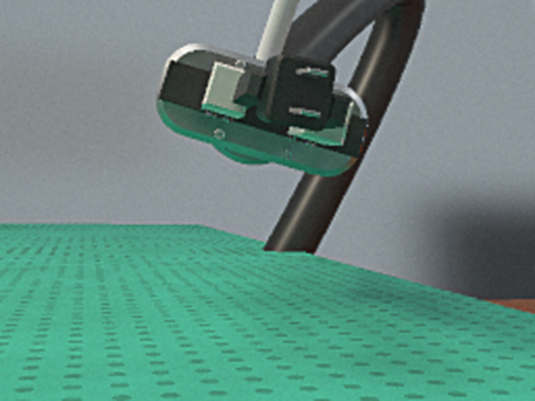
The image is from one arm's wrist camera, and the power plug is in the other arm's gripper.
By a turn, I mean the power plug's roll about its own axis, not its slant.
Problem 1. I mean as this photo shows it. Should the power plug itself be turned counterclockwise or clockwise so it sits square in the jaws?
Clockwise
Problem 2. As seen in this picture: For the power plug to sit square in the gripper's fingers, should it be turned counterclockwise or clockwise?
Clockwise
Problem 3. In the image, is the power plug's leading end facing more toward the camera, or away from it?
Toward
